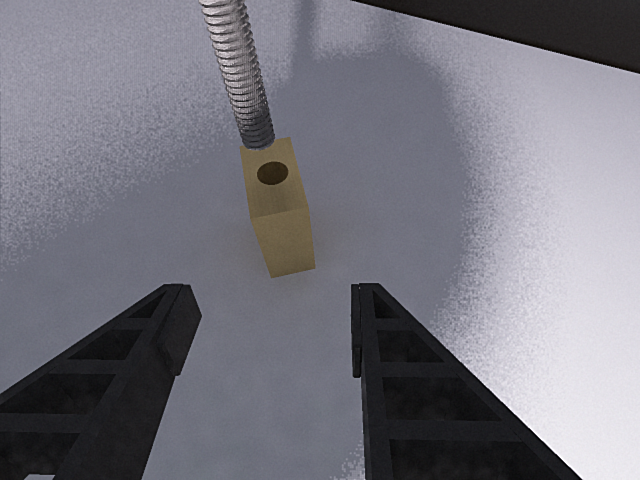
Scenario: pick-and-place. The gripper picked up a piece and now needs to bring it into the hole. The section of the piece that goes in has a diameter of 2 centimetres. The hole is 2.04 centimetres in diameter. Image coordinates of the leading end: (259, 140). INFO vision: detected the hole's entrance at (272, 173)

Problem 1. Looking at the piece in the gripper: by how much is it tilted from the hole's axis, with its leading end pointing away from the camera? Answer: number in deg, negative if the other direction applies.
-4.4

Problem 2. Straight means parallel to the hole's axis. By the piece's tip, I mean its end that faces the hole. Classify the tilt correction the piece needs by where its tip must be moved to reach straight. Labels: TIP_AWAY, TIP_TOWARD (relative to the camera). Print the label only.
TIP_AWAY

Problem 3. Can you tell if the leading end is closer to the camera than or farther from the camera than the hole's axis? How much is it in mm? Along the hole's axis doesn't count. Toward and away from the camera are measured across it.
5 mm farther

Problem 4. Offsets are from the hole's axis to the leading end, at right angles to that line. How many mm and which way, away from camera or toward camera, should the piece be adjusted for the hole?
5 mm toward the camera.

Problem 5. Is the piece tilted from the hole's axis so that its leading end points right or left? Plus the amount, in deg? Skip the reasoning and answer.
1.2° right
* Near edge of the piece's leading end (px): (261, 150)
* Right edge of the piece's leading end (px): (274, 137)
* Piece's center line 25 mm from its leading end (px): (249, 103)
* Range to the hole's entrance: 23.8 cm
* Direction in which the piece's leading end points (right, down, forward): [0.07, 0.60, 0.80]
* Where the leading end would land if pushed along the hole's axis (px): (266, 168)
